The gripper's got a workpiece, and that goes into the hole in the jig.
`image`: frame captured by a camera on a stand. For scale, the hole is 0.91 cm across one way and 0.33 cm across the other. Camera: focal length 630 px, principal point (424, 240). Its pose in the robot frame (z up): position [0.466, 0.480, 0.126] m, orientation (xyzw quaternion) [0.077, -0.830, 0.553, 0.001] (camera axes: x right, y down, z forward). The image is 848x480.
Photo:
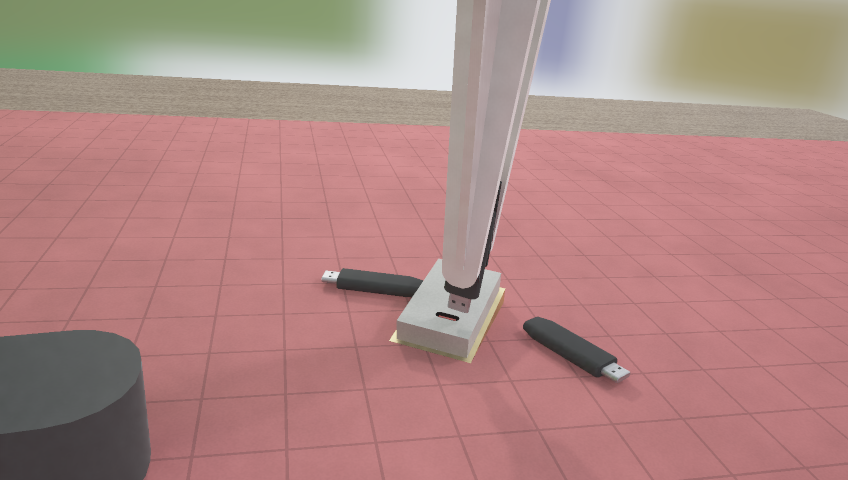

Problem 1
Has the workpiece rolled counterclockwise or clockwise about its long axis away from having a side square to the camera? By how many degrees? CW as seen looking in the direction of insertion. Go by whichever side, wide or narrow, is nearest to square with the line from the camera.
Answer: 11.1 degrees clockwise
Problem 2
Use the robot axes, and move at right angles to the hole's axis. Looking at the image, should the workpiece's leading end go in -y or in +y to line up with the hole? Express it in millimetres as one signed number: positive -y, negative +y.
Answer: -1
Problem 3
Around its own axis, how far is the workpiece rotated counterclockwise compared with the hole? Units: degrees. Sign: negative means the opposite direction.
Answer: 0.2
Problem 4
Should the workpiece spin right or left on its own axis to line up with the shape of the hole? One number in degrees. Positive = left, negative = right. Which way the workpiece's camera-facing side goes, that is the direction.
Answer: 0.2
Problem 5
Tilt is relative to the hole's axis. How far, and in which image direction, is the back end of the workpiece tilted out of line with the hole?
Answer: 6.0° to the right
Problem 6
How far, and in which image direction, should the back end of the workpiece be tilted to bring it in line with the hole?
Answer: 6.0° to the left
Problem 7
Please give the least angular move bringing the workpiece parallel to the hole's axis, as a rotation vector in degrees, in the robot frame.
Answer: [-7, 6, -1]
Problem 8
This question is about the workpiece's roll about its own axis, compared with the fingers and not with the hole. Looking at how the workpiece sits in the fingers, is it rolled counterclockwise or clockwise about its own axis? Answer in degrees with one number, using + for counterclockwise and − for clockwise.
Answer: 0.0
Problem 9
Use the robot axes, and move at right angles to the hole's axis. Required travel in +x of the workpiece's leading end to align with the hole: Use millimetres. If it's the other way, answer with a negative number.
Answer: 4
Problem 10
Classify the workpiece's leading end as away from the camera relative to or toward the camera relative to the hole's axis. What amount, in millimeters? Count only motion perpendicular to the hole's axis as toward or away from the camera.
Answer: 0 mm
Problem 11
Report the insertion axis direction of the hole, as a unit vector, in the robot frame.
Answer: [-0.03, -0.14, -0.99]
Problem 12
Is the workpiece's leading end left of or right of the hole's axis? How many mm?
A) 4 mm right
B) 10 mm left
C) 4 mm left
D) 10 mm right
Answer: A
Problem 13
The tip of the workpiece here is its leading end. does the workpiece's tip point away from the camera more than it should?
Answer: no
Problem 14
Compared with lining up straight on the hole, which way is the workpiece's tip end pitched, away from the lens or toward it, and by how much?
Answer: Toward the lens, 6.6°
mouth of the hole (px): (447, 316)
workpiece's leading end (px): (457, 309)
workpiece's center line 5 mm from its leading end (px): (460, 297)
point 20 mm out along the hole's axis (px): (450, 271)
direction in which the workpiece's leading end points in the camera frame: [-0.15, 0.90, 0.41]
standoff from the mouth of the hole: 3 mm
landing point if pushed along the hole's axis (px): (457, 316)
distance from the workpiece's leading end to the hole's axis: 4 mm
